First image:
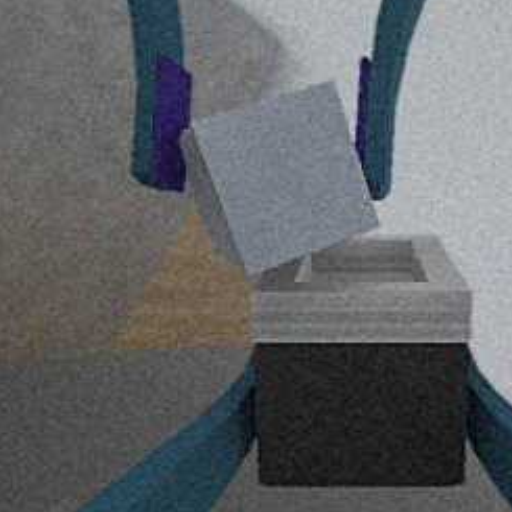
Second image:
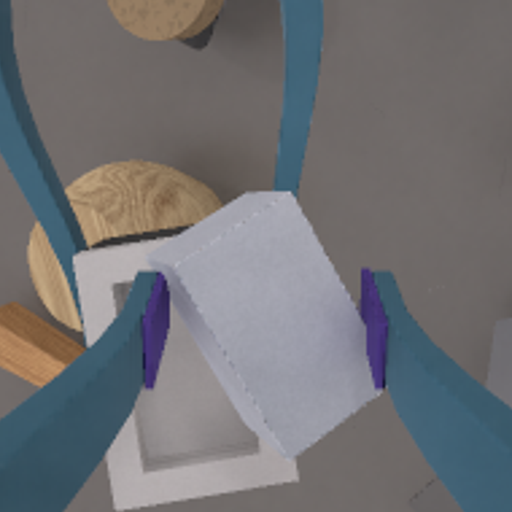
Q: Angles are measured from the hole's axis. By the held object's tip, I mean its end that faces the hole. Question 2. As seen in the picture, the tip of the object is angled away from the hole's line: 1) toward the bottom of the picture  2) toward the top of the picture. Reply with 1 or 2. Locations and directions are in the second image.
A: 1

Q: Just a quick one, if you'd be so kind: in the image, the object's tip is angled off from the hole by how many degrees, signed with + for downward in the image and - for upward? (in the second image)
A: +3°

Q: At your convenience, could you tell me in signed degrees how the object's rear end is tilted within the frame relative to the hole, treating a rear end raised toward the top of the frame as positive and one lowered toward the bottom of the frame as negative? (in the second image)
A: +3°

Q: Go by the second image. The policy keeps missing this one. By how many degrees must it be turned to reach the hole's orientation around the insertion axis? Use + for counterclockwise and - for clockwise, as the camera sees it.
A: -21°

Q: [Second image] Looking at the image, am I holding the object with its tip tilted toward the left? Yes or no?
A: Yes

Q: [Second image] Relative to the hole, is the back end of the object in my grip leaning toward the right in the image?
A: Yes

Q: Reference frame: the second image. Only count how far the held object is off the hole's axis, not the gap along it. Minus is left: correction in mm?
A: -12 mm

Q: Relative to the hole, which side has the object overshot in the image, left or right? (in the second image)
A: Right

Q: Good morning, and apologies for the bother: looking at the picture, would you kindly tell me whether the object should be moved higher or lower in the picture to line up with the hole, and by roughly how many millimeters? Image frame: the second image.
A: Lower, by 14 mm

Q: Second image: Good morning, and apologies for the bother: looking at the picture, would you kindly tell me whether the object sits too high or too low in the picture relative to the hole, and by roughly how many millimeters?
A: Too high, by 14 mm

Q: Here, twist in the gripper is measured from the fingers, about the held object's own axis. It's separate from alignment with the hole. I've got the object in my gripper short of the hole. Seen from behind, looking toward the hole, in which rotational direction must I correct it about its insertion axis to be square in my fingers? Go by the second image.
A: Clockwise
